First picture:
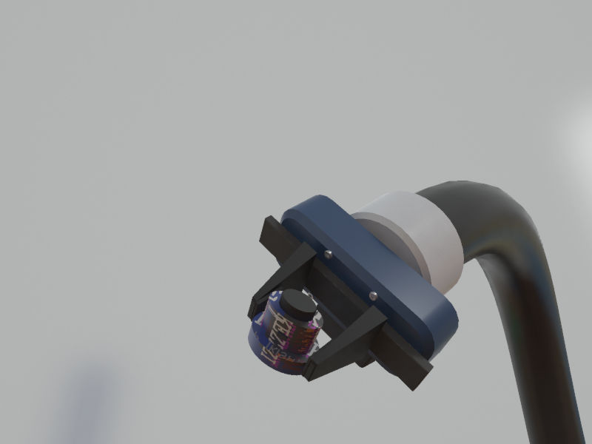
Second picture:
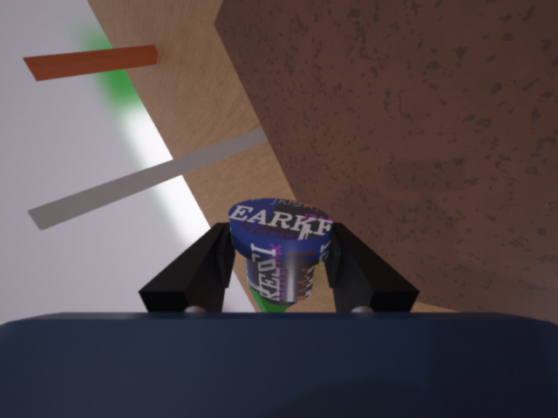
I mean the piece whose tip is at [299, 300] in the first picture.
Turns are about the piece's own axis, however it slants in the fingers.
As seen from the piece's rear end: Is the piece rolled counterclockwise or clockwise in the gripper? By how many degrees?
clockwise, 17°

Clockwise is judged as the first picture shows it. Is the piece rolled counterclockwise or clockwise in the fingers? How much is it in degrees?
counterclockwise, 17°
